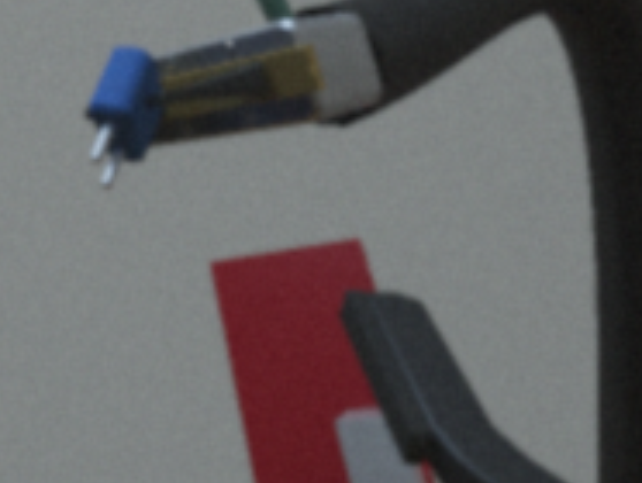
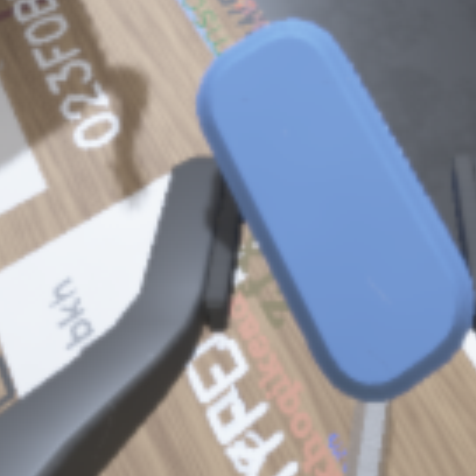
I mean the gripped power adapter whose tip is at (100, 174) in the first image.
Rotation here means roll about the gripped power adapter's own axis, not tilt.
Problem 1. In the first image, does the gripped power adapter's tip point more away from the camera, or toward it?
Toward

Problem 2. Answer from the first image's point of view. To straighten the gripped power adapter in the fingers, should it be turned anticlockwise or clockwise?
Anticlockwise
